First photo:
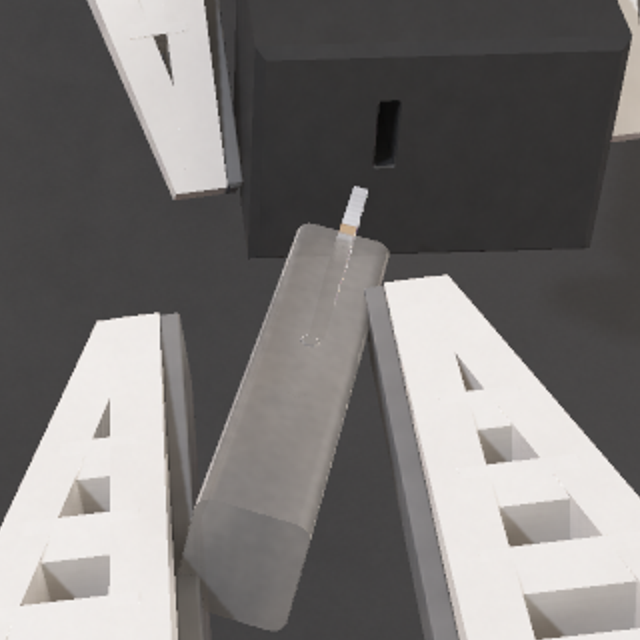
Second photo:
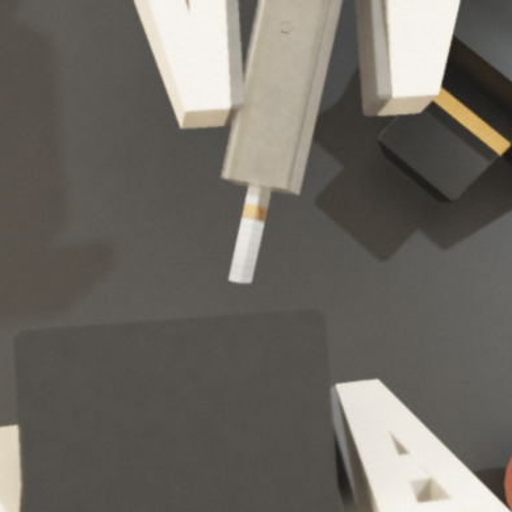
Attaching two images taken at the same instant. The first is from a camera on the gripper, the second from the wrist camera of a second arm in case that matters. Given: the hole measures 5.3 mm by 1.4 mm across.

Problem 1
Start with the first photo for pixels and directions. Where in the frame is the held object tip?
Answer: [353, 218]

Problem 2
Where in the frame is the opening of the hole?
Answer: [386, 134]

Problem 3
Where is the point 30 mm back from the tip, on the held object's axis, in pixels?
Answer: [266, 486]

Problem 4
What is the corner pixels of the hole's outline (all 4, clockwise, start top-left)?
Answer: [379, 102], [400, 101], [393, 166], [373, 167]

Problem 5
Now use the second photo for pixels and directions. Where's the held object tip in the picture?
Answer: [240, 281]

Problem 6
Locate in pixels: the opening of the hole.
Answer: [211, 325]

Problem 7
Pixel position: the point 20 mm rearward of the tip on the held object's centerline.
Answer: [290, 48]

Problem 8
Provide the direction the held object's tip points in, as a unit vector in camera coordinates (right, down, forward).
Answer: [-0.19, 0.97, 0.14]

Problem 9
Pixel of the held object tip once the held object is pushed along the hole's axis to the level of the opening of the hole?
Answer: [243, 327]

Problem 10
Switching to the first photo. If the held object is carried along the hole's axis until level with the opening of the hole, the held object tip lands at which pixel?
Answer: [346, 181]

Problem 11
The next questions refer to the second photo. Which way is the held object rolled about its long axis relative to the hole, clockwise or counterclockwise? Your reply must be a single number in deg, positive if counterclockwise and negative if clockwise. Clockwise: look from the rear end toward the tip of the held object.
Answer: -9

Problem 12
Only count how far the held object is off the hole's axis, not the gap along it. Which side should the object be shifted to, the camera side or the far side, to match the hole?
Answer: The camera side, 3.7 mm.

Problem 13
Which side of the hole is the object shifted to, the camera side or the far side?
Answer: The far side, 3.7 mm.

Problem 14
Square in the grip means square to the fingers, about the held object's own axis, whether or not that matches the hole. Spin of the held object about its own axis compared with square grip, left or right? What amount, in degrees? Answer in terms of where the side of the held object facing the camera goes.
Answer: left, 19°

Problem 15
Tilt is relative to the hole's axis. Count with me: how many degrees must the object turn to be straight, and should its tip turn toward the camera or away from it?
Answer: 11 degrees, toward the camera.

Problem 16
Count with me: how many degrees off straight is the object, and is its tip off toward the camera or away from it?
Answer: 11 degrees, away from the camera.

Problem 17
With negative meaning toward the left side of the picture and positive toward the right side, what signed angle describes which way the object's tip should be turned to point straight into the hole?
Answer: +16°

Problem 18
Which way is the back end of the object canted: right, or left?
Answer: It's canted right.
